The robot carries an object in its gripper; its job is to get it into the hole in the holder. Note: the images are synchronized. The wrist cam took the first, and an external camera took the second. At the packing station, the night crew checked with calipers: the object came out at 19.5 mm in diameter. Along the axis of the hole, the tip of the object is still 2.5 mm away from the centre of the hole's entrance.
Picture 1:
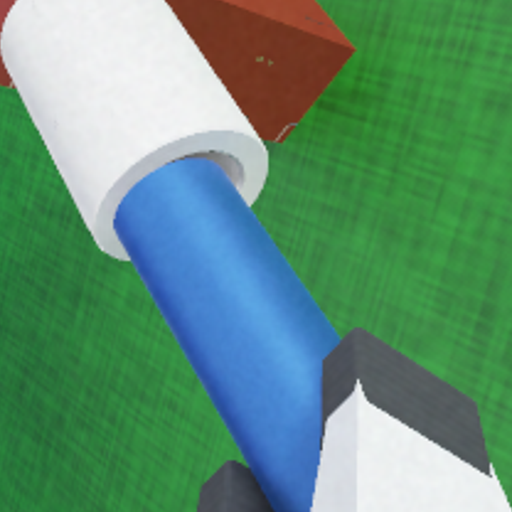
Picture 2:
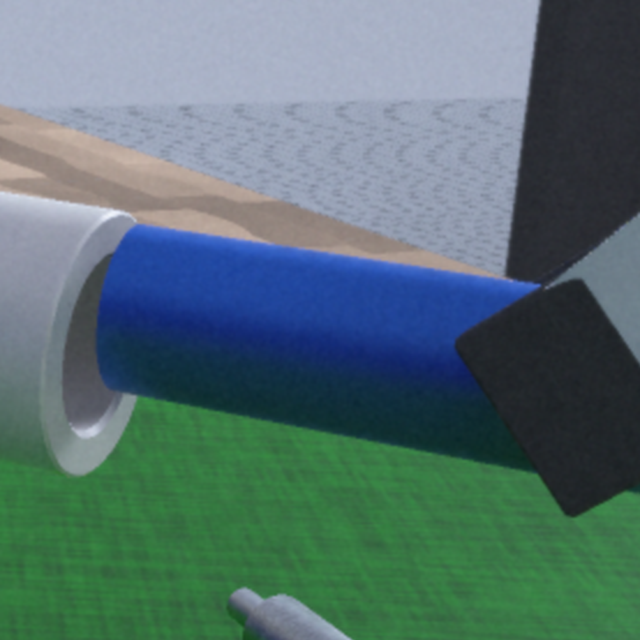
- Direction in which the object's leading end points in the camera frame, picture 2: [-0.89, -0.15, 0.44]
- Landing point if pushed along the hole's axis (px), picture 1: (165, 193)
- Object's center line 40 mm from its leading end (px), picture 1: (301, 408)
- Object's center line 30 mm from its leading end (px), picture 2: (388, 352)
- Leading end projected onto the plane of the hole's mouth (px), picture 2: (108, 304)
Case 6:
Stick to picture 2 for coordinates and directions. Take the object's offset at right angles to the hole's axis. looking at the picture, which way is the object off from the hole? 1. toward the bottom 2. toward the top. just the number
2
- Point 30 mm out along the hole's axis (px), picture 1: (272, 344)
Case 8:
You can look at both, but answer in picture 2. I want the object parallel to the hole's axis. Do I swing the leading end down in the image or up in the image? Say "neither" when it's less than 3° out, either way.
neither
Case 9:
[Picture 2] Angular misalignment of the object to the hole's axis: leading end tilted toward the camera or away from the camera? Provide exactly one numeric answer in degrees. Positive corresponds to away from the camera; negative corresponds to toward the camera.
-2
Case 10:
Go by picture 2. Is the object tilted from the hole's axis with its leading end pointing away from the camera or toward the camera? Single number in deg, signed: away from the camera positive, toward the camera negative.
-2
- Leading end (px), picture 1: (172, 204)
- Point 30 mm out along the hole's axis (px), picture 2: (355, 394)
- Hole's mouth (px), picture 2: (102, 345)
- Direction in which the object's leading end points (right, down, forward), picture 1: [-0.53, -0.69, 0.50]
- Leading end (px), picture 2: (128, 307)
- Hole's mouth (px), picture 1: (185, 199)
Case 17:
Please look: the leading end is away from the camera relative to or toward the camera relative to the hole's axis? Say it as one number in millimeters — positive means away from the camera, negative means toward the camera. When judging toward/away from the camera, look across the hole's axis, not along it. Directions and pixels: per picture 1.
-4
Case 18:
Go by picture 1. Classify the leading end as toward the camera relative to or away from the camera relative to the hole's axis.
Toward
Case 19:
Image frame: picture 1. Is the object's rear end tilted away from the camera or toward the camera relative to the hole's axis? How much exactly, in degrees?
Toward, 1°
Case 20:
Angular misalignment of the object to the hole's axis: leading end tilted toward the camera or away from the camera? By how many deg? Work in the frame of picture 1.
Away, 1°
